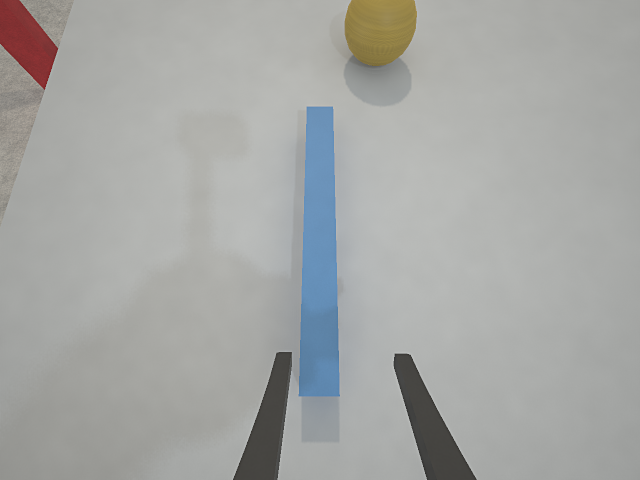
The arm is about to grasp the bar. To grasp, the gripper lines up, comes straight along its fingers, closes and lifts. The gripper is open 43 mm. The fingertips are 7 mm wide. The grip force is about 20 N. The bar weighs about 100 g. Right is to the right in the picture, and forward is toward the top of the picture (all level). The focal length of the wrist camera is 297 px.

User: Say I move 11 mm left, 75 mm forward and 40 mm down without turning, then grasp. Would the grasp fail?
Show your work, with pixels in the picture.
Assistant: Open fingertips: [285, 235] and [351, 236]
Their height above the table: 25 mm
Way in: clear.
The fingers overlap it by 6 mm from their tips.
Width at the pads: 20 mm
Once gripped, the pads press on it head-on.
Weight: about 100 g
Center of mass: [319, 228]
The pads can hold that.
Answer: No.

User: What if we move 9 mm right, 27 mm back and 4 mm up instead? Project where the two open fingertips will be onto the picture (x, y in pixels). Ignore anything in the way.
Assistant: [312, 436] and [427, 437]

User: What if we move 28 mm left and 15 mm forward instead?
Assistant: [229, 320] and [326, 322]

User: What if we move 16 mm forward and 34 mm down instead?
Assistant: [298, 329] and [376, 330]

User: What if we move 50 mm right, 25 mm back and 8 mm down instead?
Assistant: [412, 422] and [516, 423]

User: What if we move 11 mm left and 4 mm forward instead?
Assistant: [266, 347] and [366, 348]

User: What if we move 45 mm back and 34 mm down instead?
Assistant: [294, 464] and [387, 465]

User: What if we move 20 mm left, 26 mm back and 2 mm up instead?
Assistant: [235, 430] and [348, 431]
